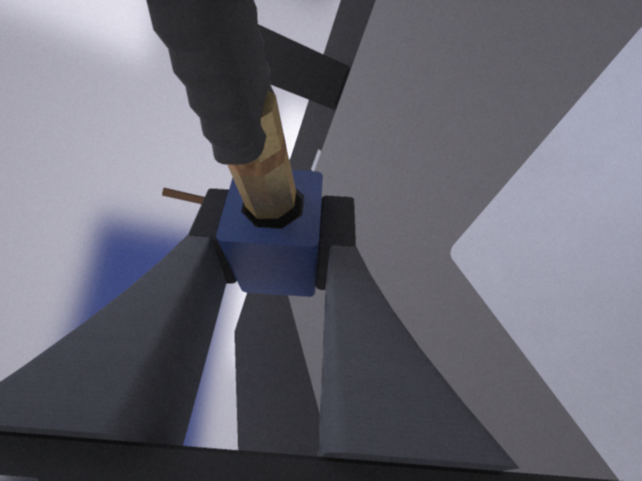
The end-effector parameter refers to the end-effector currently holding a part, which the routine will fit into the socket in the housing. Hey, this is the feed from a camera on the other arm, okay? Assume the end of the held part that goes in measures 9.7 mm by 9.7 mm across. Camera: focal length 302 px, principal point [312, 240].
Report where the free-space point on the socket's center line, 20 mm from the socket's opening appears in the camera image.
[260, 116]
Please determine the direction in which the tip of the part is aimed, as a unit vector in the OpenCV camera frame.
[0.10, 0.55, 0.83]
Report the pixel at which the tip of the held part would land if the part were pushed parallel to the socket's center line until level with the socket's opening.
[271, 202]
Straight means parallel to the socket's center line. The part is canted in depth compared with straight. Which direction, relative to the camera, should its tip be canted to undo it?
Away from the camera
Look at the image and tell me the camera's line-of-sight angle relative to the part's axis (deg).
43
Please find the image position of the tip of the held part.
[271, 200]
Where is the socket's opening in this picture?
[273, 203]
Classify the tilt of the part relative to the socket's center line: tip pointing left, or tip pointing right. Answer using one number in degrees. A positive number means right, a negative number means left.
6
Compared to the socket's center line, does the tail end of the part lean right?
No
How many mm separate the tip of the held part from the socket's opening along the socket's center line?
1 mm
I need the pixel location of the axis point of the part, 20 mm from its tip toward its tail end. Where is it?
[242, 110]
